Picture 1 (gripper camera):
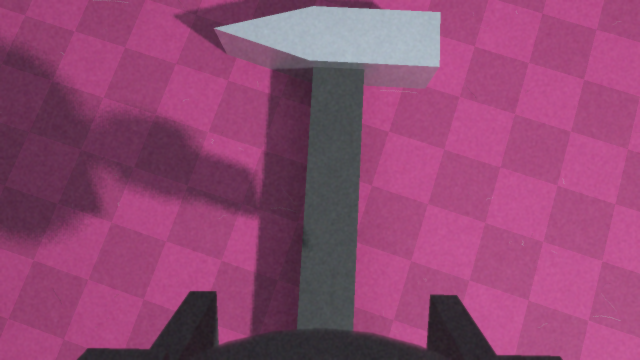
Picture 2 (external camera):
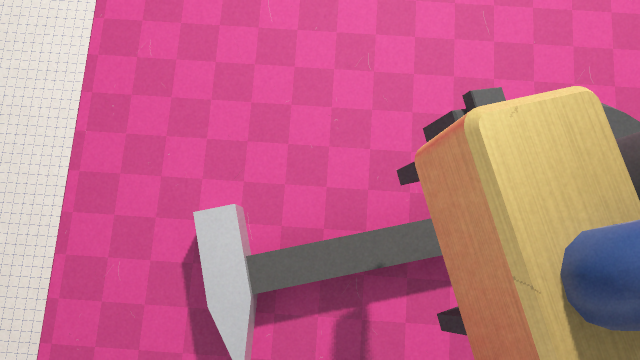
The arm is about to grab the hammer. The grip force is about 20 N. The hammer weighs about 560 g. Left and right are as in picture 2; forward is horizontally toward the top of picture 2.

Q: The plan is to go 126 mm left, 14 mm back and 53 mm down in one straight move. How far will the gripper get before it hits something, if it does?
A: About 112 mm
